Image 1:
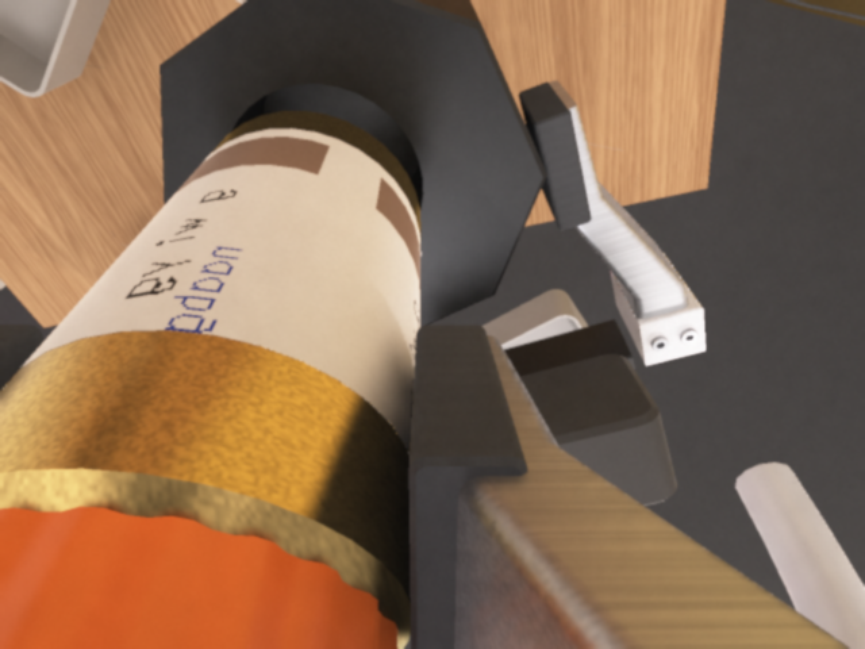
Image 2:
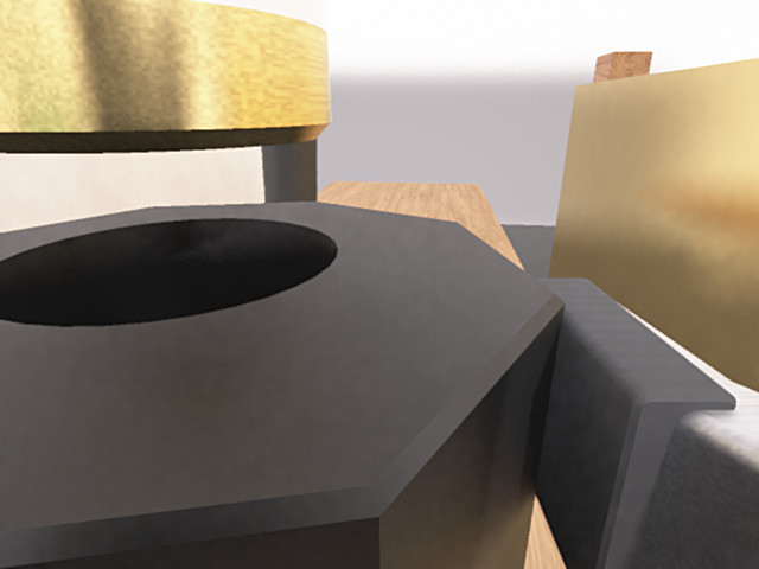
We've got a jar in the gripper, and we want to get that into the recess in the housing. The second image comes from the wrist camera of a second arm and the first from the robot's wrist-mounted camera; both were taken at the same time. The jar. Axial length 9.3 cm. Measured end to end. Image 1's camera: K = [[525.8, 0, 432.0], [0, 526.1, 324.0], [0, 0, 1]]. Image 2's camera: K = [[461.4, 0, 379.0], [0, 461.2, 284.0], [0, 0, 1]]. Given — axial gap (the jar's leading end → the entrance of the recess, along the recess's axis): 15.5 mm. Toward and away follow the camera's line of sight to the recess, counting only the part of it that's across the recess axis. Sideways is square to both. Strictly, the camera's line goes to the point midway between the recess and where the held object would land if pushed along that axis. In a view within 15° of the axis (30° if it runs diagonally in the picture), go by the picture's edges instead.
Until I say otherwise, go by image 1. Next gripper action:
It's lined up and straight, so push it straight in.

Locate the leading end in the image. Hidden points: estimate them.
(314, 217)

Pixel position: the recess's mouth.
(325, 188)

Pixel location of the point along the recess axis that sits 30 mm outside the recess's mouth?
(300, 255)

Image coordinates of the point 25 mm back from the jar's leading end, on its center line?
(290, 285)

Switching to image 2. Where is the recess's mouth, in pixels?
(175, 254)

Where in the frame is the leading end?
(159, 139)

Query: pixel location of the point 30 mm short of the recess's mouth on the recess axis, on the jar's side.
(134, 10)

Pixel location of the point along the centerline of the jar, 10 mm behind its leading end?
(145, 53)

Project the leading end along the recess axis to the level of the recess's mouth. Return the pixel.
(178, 254)

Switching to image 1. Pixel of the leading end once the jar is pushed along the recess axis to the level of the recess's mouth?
(325, 187)
